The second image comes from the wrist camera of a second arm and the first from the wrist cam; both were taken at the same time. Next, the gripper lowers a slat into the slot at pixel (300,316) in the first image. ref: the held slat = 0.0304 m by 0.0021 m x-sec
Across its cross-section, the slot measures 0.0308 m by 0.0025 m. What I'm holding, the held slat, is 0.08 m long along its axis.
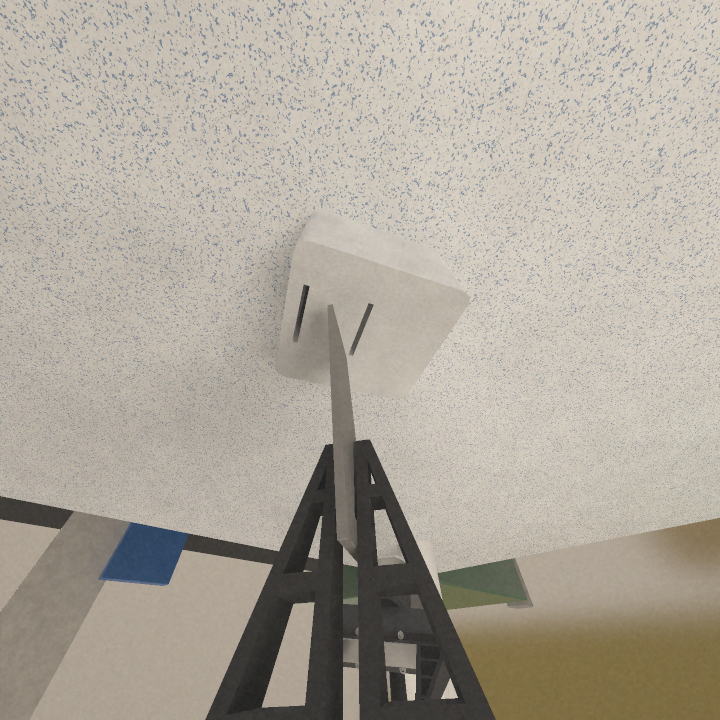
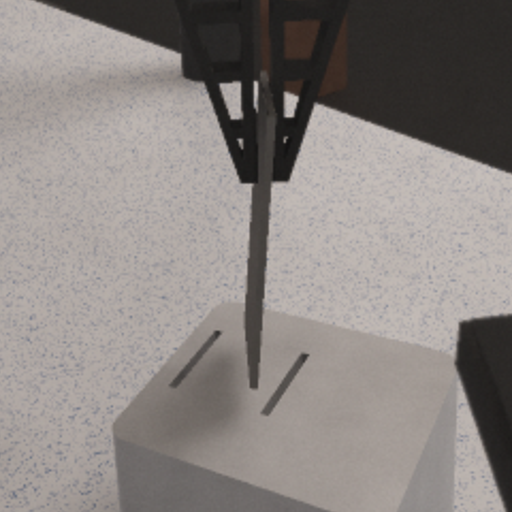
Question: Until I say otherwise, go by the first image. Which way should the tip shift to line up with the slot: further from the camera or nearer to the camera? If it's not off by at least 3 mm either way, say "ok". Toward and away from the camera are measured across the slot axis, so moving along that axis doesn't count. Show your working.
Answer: The first image: tip at (337, 333), slot at (300, 316)
The second image: tip at (250, 354), slot at (196, 357)
Let g be the gap along the axis, d the offset away from the first image's camera, and s the offset to the right in the first image
s ≈ 17.6 mm
In the first image it looks 2.6 mm out along the axis: 0.55 g + 0.83 d - 0.11 s = 2.6
In the second image it looks 0.3 mm out along the axis: 0.82 g - 0.52 d - 0.24 s = 0.3
Solving: g = 6.3 mm, d = 1.3 mm
=> ok
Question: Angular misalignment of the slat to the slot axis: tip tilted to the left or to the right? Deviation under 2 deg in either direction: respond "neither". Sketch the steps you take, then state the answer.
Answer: Tip at (337, 333)
50 mm back along its center line: (346, 433)
If it were straight, that would be at (331, 431)
The difference has a component of 15.5 px to the right
At about 3.3 px/mm, that's 15.5 / 3.3 = 4.7 mm
Its back end leans asin(4.7 / 50) = 5° that way, so its tip points to the left
=> left
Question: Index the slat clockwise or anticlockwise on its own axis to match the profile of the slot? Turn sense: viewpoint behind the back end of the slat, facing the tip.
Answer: clockwise
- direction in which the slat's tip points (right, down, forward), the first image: [-0.11, -0.67, 0.73]
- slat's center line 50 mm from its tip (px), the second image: (260, 197)
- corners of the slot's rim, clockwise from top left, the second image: (215, 330), (222, 332), (175, 388), (168, 386)
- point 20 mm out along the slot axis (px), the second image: (193, 298)
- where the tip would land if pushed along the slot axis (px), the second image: (251, 373)
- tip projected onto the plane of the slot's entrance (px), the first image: (338, 325)
